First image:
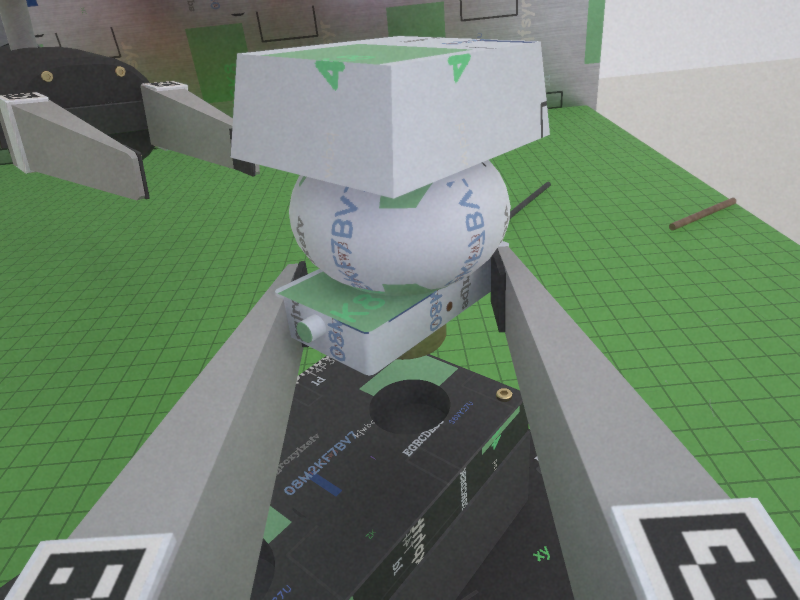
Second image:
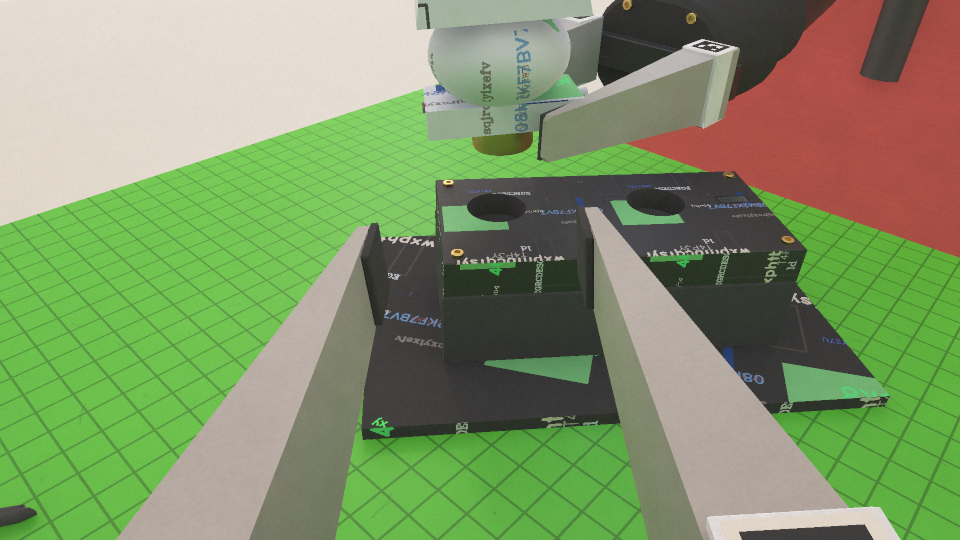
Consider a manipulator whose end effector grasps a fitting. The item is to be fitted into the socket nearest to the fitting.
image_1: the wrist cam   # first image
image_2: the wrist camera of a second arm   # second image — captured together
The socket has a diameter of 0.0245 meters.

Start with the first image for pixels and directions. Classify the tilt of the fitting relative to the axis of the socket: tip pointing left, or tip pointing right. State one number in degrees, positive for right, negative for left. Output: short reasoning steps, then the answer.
Tip at (402, 335)
50 mm back along its center line: (398, 151)
If it were straight, that would be at (382, 154)
The difference has a component of 16.2 px right
At about 4.39 px/mm, that's 16.2 / 4.39 = 3.7 mm
Its upper end leans asin(3.7 / 50) = 4° that way, so its tip points left
=> -4
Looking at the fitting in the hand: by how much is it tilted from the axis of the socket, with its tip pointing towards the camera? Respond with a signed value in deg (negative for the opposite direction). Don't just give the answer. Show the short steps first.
Tip at (402, 335)
50 mm back along its center line: (398, 151)
If it were straight, that would be at (382, 154)
The difference has a component of 1.8 px away from the camera
At about 1.25 px/mm, that's 1.8 / 1.25 = 1.4 mm
Its upper end leans asin(1.4 / 50) = 2° that way, so its tip points towards the camera
=> 2
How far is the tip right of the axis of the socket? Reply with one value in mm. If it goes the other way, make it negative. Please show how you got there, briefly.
Tip at (402, 335), socket at (409, 405)
Gap along the axis ≈ 27.3 mm
Pushed straight in, it lands at (410, 411)
Its miss has a component of 0.4 px right
Scale that way ≈ 3.35 px/mm
Offset = 0.4 / 3.35 = 0.1 mm
=> 0.1
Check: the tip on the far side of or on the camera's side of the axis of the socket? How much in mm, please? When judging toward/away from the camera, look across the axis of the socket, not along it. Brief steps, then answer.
The first image: tip at (402, 335), socket at (409, 405)
The second image: tip at (502, 144), socket at (496, 207)
Let g be the gap along the axis, d the offset away from the first image's camera, and s the offset to the right in the first image
s ≈ 0.1 mm
In the first image it looks 18.7 mm out along the axis: 0.75 g + 0.66 d = 18.7
In the second image it looks 24.9 mm out along the axis: 0.87 g - 0.38 d + 0.31 s = 24.9
Solving: g = 27.4 mm, d = -2.8 mm
=> 2.8 mm to the camera's side
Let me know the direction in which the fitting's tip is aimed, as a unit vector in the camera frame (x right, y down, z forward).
[0.02, 0.87, 0.48]
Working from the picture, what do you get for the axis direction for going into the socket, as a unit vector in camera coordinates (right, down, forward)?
[0.09, 0.86, 0.51]
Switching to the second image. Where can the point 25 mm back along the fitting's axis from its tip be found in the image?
(500, 81)
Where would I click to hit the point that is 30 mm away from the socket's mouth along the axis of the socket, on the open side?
(498, 139)
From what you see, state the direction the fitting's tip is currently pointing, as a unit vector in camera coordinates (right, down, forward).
[0.06, 0.84, 0.54]
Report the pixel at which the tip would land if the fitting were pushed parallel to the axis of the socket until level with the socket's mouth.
(500, 204)
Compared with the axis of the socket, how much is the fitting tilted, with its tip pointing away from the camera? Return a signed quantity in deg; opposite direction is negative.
-1
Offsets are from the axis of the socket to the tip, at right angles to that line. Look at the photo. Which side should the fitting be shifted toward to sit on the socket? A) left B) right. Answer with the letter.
A
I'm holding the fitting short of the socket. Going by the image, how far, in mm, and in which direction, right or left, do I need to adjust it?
1.6 mm, left
